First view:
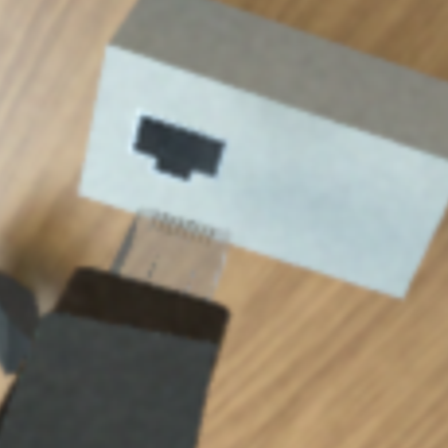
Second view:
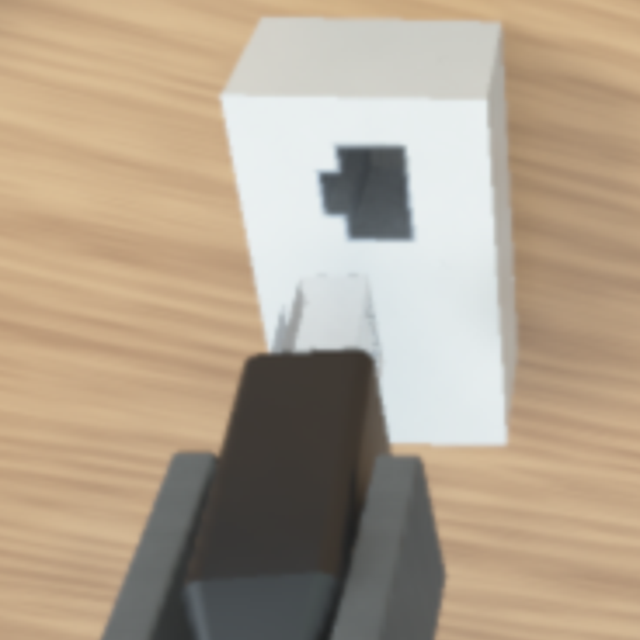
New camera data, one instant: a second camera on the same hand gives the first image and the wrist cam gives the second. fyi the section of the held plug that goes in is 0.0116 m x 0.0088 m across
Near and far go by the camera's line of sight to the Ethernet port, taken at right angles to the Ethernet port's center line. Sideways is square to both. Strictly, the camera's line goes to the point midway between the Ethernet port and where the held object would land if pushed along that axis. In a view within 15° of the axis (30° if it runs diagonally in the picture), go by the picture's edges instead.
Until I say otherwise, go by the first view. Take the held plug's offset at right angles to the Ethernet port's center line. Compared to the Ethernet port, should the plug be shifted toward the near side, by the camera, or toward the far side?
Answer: Toward the near side, 1 mm.

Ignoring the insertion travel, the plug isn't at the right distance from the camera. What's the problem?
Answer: It's too far from the camera.

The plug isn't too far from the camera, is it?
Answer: Yes, it is.

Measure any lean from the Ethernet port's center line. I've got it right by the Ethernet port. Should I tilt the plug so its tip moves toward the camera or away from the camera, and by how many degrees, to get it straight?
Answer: Tip toward the camera, 4°

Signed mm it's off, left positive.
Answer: -5 mm

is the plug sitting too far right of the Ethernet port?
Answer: yes

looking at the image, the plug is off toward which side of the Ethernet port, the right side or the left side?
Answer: the right side
